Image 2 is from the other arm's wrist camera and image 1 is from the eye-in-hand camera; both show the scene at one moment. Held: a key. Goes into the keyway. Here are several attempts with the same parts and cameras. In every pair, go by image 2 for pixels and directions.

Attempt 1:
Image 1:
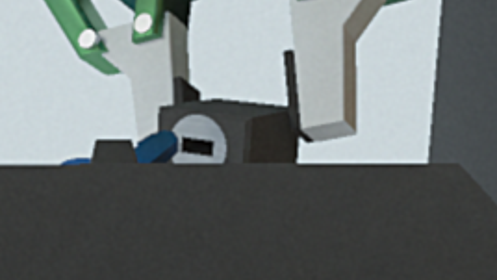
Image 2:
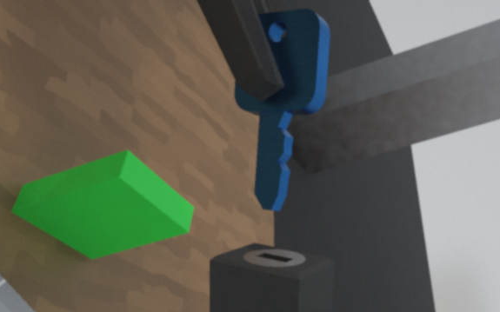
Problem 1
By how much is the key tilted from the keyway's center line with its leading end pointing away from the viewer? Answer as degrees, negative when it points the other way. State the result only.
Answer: -13.7

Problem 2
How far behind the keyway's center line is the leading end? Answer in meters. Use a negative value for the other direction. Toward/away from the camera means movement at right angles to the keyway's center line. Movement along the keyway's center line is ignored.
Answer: -0.0028

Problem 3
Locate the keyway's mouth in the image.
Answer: (274, 257)

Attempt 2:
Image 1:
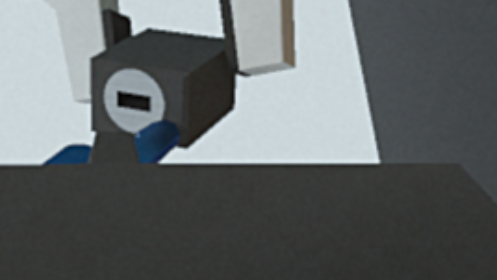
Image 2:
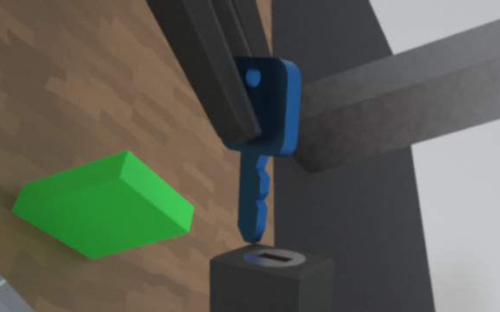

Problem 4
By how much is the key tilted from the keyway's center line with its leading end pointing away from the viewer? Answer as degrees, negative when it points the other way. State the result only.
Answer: -2.2

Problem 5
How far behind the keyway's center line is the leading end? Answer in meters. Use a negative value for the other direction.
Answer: 0.0072

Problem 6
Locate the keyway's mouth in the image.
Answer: (274, 257)

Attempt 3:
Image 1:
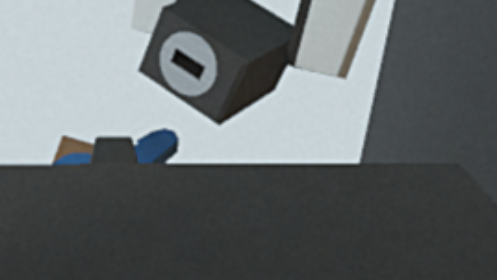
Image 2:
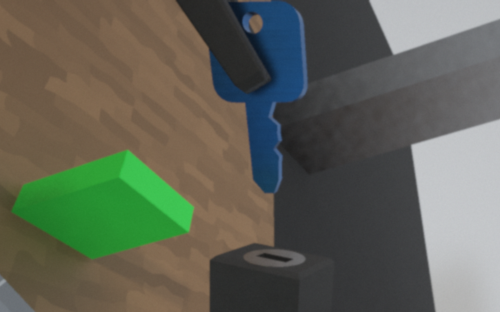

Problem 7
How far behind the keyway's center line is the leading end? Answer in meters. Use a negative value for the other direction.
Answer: 0.0108

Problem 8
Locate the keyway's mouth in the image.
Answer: (274, 257)

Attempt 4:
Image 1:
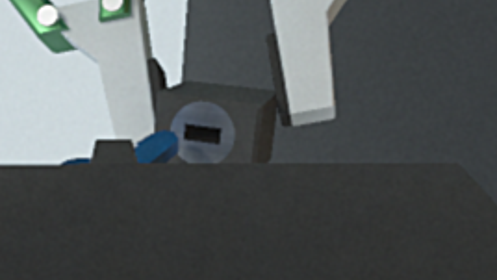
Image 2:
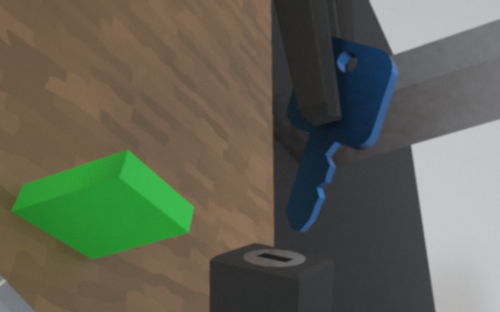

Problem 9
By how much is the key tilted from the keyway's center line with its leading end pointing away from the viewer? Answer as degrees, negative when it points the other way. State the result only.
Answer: -5.5

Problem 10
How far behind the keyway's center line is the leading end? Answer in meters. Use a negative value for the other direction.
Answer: -0.0023

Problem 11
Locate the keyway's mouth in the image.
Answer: (274, 257)
